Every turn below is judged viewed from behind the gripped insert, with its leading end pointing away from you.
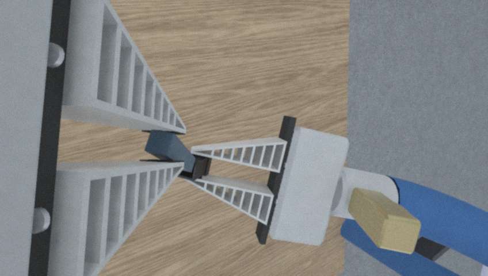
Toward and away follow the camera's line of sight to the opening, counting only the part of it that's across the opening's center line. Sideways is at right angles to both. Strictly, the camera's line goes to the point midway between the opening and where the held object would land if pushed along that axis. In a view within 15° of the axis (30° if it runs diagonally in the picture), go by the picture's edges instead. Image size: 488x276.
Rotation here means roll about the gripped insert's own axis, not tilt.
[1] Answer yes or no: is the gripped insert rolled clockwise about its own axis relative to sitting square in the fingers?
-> yes
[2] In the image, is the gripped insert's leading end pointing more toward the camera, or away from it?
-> away
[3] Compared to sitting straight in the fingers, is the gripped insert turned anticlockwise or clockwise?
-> clockwise
